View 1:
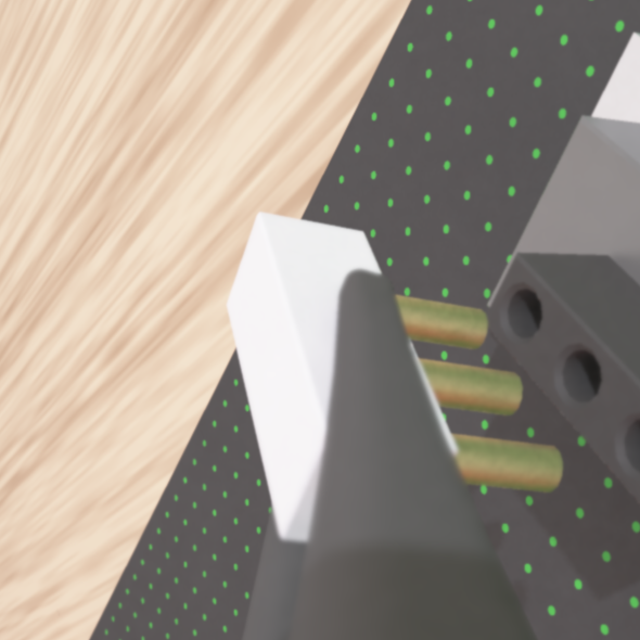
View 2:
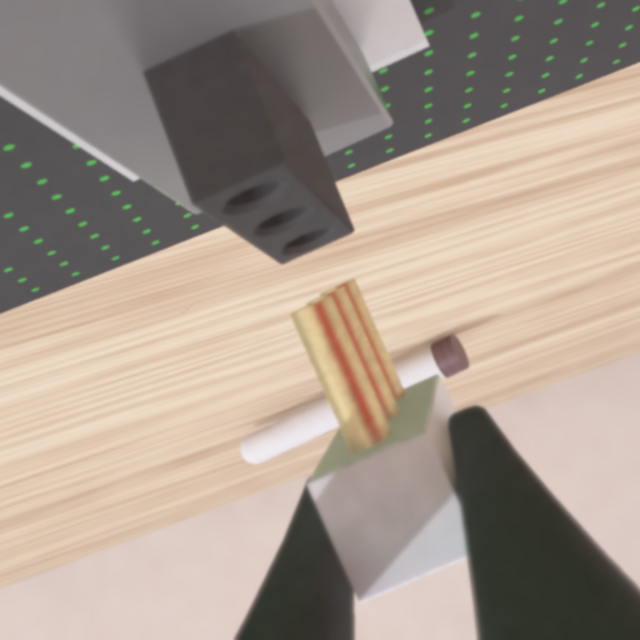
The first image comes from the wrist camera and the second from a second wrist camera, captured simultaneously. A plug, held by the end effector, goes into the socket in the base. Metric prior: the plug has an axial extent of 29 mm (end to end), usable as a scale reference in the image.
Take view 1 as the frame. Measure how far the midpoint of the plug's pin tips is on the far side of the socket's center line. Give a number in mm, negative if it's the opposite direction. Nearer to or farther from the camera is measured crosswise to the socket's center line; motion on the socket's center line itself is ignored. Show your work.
View 1: leading end at (510, 394), socket at (577, 376)
View 2: leading end at (324, 294), socket at (283, 221)
Let g be the gap along the axis, d the offset away from view 1's camera, and s the offset downward in view 1
s ≈ 1.5 mm
In view 1 it looks 7.3 mm out along the axis: 0.7 g + 0.72 d - 0.01 s = 7.3
In view 2 it looks 9.4 mm out along the axis: 0.96 g + 0.18 d - 0.23 s = 9.4
Solving: g = 10.1 mm, d = 0.4 mm
Final answer: 0.4

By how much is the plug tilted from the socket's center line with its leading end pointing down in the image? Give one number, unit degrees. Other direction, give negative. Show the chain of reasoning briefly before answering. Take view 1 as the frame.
Leading end at (510, 394)
20 mm back along its center line: (345, 370)
If it were straight, that would be at (363, 403)
The difference has a component of 34.4 px up in the image
At about 9.73 px/mm, that's 34.4 / 9.73 = 3.5 mm
Its rear end leans asin(3.5 / 20) = 10° that way, so its leading end points down in the image
Final answer: 10

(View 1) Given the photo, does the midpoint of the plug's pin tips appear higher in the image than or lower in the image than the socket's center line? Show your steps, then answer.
Leading end at (510, 394), socket at (577, 376)
Gap along the axis ≈ 10.1 mm
Pushed straight in, it lands at (575, 389)
Its miss has a component of 13.3 px down in the image
Scale that way ≈ 8.62 px/mm
Offset = 13.3 / 8.62 = 1.5 mm
Final answer: Lower

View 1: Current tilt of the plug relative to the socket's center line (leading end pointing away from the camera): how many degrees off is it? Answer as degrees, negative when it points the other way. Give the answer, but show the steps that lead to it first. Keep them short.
If it were straight, the plug would be seen about 48° from end-on
It's seen about 59° from end-on
Its rear end leans 59 - 48 = 11° farther from the camera, so its leading end points closer to the camera
Final answer: -11
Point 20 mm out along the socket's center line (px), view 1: (442, 384)
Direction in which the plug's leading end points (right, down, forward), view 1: [0.92, 0.13, 0.37]
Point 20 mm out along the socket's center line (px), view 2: (346, 381)
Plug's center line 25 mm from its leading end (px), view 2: (415, 497)
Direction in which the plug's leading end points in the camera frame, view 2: [-0.41, -0.91, 0.03]
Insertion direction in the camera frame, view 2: [-0.38, -0.88, 0.28]
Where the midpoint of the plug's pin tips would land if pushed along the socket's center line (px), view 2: (293, 215)

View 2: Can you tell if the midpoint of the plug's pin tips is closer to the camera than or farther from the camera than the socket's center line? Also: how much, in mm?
Closer, 1.0 mm

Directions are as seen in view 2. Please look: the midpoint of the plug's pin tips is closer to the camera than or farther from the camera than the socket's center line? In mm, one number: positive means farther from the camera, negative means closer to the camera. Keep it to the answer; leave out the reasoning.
-1.0

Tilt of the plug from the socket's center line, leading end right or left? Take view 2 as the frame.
Left

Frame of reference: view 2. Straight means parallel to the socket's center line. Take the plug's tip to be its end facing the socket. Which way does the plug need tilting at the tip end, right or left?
Right
